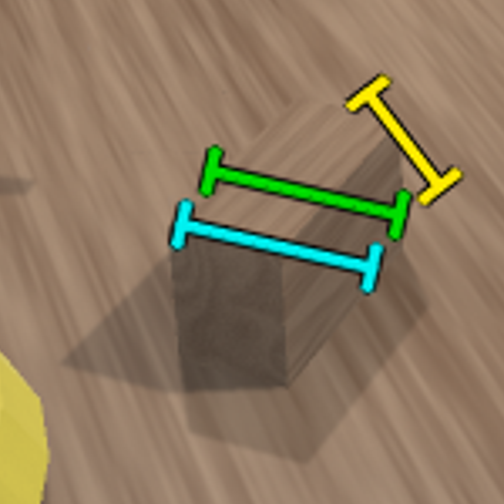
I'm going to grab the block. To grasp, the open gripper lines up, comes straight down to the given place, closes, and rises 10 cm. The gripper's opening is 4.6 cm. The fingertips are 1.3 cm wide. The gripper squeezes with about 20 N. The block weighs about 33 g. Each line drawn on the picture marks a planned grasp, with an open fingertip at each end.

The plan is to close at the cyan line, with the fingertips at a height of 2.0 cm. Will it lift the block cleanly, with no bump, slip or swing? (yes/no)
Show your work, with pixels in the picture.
Open fingertips: [181, 224] and [371, 267]
Way in: clear.
The fingers overlap it by 1.4 cm from their tips.
Width at the pads: 2.6 cm
Once gripped, the pads press on it head-on.
Weight: about 33 g
Center of mass: [292, 237], 0.9 cm horizontally from the middle of where it's gripped
The pads can hold that.
Answer: yes
